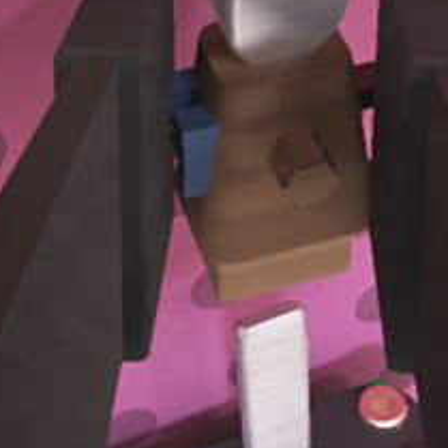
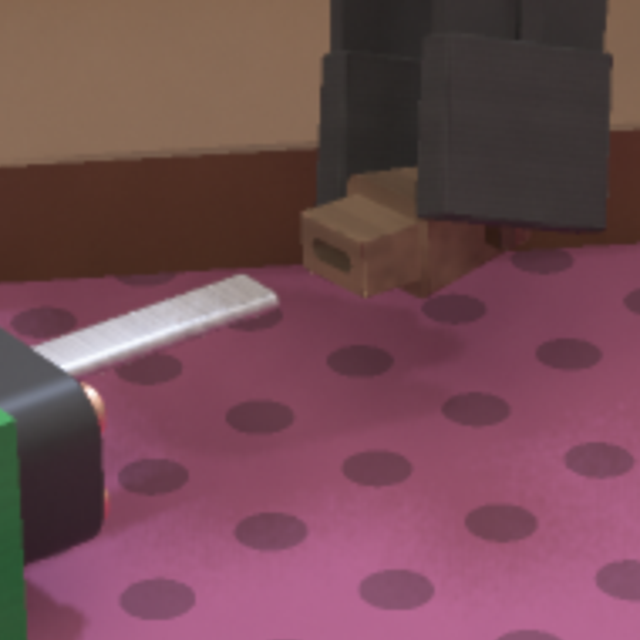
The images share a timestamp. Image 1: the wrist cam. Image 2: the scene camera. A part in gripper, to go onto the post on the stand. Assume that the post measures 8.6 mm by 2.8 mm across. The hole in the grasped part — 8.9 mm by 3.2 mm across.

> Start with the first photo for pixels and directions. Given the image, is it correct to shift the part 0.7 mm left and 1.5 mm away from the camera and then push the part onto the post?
No. Tilt the part's back end 2° left, pivoting on its leading end. Roll it 5° counterclockwise, as seen from its back end. Then make that move, and guide it straight on.

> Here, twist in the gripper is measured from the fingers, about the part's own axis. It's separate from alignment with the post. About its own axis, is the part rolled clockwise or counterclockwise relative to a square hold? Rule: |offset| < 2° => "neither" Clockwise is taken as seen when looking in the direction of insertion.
Counterclockwise

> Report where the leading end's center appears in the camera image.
[273, 257]

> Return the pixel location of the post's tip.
[269, 314]

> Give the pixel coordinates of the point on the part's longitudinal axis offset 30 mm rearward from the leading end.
[274, 36]

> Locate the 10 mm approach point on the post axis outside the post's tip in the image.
[266, 256]

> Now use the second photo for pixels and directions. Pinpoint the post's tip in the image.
[262, 290]

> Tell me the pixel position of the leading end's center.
[331, 255]

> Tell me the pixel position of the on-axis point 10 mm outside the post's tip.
[322, 269]

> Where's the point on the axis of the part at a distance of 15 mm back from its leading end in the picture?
[421, 225]

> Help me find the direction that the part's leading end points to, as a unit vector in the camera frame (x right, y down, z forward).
[-0.80, 0.28, -0.53]

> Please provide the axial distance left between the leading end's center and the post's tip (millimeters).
11.5 mm

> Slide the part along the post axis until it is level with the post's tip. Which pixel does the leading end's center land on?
[262, 279]

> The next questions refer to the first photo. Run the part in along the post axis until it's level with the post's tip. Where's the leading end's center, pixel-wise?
[276, 325]

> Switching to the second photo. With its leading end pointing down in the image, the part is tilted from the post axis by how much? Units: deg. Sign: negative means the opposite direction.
-1

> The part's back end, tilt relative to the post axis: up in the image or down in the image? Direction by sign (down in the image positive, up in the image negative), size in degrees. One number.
1

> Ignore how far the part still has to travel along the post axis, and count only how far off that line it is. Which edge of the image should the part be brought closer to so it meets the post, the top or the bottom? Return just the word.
bottom
